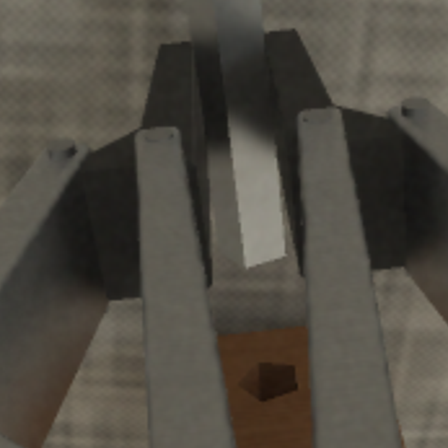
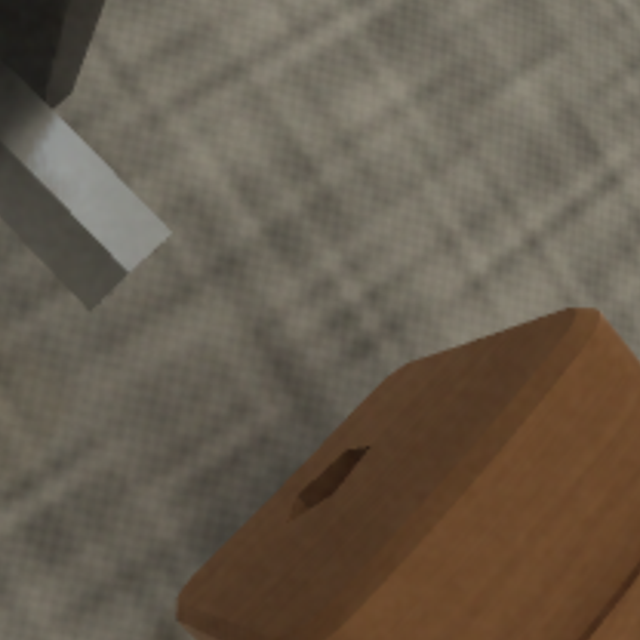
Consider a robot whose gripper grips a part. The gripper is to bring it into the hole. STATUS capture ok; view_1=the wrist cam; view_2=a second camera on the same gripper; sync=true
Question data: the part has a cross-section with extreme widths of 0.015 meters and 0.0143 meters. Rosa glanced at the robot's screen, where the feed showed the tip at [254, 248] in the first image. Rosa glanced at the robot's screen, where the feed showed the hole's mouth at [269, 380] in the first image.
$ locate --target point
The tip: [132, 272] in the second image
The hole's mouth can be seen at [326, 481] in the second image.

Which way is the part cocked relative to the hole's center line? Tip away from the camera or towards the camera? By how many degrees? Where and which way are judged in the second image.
0°
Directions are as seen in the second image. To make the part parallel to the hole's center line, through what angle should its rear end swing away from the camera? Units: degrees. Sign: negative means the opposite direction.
0
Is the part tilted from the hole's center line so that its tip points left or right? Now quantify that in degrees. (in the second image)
0°
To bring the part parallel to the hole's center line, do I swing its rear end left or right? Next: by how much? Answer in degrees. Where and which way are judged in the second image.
0°
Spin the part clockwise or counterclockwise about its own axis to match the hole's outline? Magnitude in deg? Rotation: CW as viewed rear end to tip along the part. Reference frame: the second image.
0°
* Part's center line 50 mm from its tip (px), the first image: [229, 32]
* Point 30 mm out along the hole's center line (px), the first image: [258, 279]
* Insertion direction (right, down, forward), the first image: [0.12, 0.90, 0.42]
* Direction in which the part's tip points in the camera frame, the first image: [0.12, 0.90, 0.42]
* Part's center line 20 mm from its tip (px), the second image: [29, 165]
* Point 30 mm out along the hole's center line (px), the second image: [176, 318]
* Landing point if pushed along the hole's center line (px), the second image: [326, 481]
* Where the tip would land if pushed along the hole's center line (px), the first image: [269, 380]
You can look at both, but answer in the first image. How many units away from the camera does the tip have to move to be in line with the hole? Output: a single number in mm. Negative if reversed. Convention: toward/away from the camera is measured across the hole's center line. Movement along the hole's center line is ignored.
0
